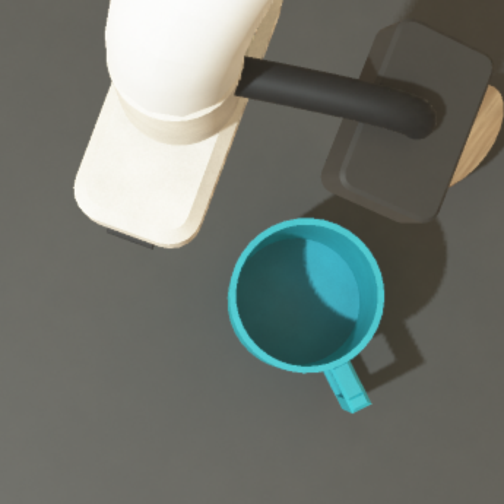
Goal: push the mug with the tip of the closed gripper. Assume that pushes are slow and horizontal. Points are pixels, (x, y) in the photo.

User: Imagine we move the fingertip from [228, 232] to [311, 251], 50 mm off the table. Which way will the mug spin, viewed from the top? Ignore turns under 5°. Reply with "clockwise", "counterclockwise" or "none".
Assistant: clockwise
